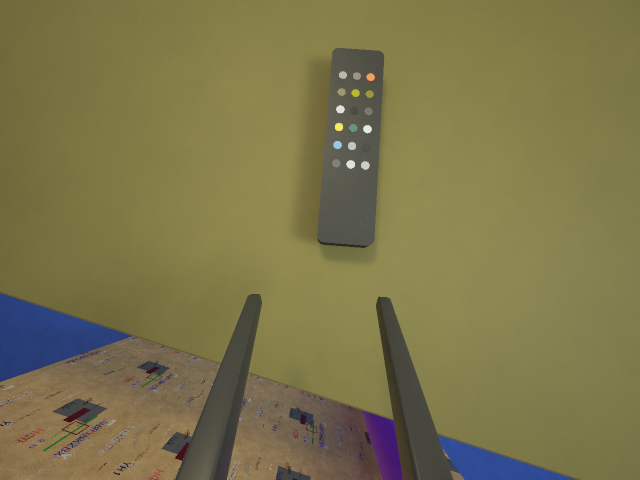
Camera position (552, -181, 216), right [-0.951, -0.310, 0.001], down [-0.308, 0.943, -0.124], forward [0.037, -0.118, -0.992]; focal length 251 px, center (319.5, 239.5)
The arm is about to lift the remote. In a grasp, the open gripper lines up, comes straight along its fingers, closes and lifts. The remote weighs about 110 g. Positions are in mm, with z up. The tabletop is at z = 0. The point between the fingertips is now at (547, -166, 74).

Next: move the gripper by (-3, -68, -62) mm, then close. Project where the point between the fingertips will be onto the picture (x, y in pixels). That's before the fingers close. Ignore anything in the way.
(348, 212)

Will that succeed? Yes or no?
Yes

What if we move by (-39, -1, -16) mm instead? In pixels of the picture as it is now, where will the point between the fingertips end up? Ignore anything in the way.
(380, 316)

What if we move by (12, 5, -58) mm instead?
(302, 293)
